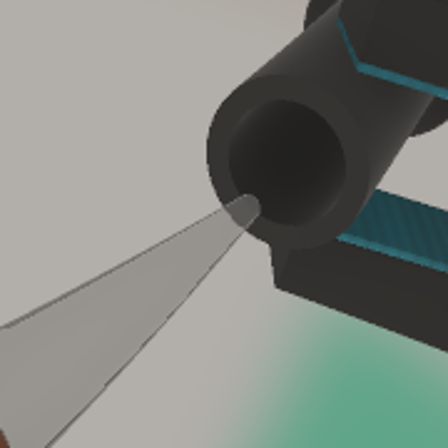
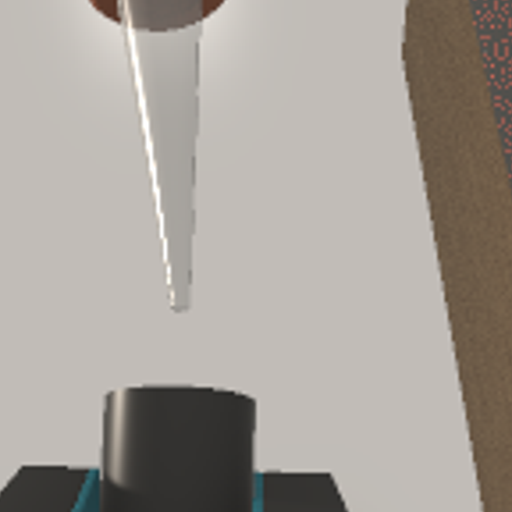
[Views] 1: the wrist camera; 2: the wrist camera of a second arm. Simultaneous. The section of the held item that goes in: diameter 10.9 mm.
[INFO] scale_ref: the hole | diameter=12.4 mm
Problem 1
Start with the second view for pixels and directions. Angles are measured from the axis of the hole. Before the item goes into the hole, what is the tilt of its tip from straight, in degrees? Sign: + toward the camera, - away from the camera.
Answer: +7°

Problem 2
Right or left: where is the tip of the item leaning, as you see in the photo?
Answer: right
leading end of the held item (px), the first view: (250, 205)
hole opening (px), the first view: (286, 163)
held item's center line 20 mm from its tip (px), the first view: (131, 303)
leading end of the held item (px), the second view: (180, 308)
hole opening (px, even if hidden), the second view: (180, 400)
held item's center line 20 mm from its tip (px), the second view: (170, 156)
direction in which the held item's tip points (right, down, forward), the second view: [0.08, 0.94, -0.34]
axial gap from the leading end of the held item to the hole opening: 10.8 mm
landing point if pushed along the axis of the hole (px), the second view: (177, 400)
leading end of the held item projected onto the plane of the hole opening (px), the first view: (285, 167)
